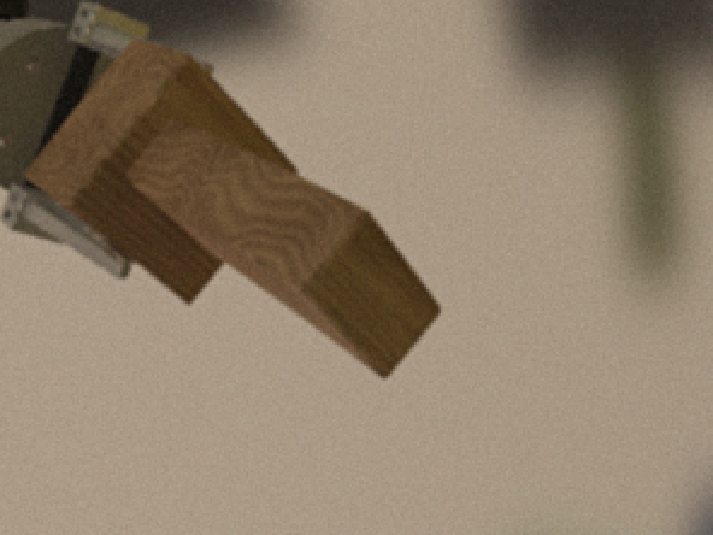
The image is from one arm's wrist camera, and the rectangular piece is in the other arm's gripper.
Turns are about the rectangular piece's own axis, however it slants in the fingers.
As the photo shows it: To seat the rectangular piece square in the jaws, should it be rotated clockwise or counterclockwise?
counterclockwise
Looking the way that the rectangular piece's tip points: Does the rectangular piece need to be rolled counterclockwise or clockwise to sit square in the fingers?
clockwise
